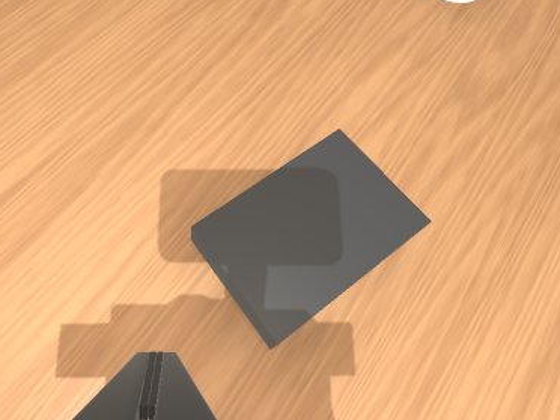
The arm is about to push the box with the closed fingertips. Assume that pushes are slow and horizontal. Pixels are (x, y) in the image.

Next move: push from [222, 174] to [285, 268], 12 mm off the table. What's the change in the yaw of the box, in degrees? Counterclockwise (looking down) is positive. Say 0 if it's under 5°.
39
